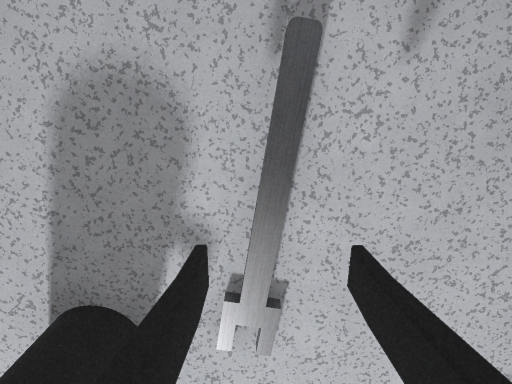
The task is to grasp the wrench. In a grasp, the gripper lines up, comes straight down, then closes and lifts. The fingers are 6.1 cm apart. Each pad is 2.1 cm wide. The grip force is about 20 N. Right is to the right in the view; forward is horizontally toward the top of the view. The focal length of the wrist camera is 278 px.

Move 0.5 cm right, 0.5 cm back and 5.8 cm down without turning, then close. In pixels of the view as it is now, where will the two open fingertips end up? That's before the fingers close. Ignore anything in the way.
[231, 224] and [327, 225]

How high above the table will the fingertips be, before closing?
0.5 cm

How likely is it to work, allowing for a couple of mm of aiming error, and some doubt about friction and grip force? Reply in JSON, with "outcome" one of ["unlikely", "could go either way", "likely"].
{"outcome": "likely"}

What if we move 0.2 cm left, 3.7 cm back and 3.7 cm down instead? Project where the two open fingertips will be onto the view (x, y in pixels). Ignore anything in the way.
[218, 287] and [320, 288]

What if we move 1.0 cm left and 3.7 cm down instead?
[201, 230] and [310, 230]

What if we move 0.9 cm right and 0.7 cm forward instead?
[228, 252] and [372, 253]

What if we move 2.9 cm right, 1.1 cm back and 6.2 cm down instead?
[268, 230] and [361, 230]

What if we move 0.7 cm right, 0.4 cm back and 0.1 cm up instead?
[224, 276] and [365, 276]

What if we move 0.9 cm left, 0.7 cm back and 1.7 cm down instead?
[197, 260] and [319, 261]

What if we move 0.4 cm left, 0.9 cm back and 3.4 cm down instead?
[211, 247] and [320, 248]

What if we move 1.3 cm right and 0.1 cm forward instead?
[239, 263] and [380, 263]
